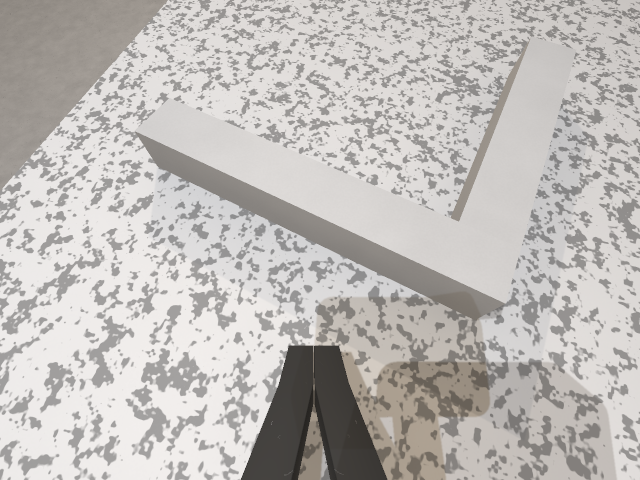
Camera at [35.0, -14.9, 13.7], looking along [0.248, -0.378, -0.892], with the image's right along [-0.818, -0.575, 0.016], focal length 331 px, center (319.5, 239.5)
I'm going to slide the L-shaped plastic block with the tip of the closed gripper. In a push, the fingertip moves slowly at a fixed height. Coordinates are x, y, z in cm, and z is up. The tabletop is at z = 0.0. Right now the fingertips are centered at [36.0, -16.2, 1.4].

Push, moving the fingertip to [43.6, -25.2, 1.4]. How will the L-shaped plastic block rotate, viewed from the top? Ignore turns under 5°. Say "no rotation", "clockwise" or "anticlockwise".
clockwise
